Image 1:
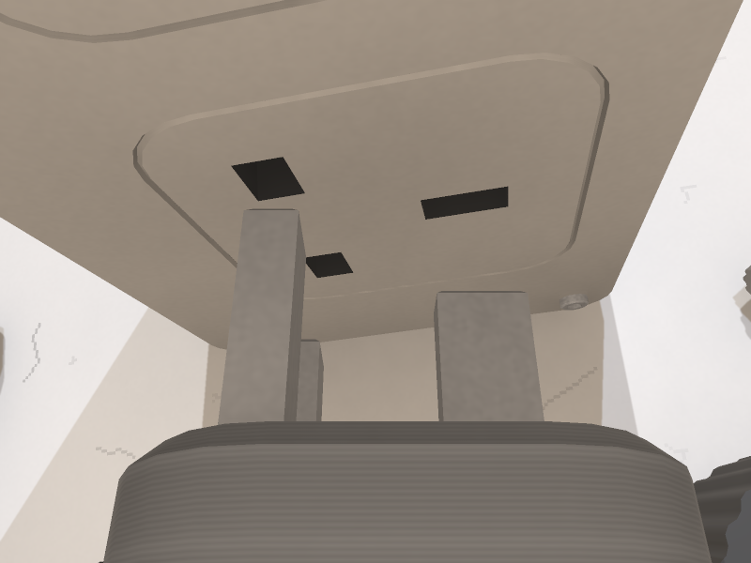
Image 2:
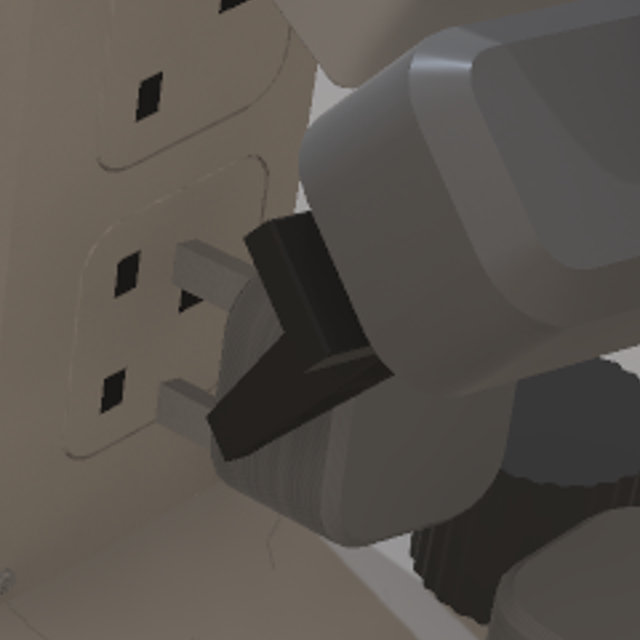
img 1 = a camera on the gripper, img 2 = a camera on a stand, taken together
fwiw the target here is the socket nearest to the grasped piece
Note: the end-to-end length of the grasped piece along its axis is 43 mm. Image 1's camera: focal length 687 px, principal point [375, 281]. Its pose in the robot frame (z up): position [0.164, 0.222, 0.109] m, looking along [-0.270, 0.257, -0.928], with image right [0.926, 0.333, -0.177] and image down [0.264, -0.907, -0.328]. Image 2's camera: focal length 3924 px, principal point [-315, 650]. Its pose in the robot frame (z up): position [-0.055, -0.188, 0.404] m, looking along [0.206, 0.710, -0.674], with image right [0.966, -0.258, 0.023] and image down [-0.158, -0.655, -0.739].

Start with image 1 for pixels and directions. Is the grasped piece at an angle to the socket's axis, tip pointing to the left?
no
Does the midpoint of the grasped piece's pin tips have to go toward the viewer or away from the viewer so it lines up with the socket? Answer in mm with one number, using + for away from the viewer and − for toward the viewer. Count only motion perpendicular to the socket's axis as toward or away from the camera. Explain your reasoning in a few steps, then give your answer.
Image 1: tip at [396, 299], socket at [392, 215]
Image 2: tip at [220, 318], socket at [165, 309]
Let g be the gap along the axis, d the offset away from image 1's camera, and s the offset to the right in image 1
s ≈ -0.5 mm
In image 1 it looks 7.6 mm out along the axis: 0.9 g + 0.43 d = 7.6
In image 2 it looks -3.5 mm across the axis (down is positive): 0.79 d - 0.62 s = -3.5
Solving: g = 10.7 mm, d = -4.8 mm
Answer: +4.8
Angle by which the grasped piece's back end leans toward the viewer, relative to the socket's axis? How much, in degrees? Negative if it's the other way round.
+11
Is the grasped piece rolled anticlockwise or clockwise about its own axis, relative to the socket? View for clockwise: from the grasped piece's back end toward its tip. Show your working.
Across its tip, its midline runs from [269, 299] to [522, 299]
Matched to the socket, that would run from [275, 310] to [525, 287]
So it's rolled about 11° clockwise
Answer: clockwise
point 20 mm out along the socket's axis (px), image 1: [412, 408]
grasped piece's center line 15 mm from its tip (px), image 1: [399, 463]
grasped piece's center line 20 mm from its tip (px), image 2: [315, 364]
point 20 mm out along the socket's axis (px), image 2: [260, 374]
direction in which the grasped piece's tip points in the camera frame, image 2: [-0.59, -0.40, 0.70]
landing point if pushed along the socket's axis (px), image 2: [169, 283]
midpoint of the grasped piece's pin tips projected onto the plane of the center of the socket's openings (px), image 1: [385, 193]
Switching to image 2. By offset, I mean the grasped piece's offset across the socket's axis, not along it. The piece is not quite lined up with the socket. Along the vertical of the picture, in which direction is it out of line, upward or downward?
Upward
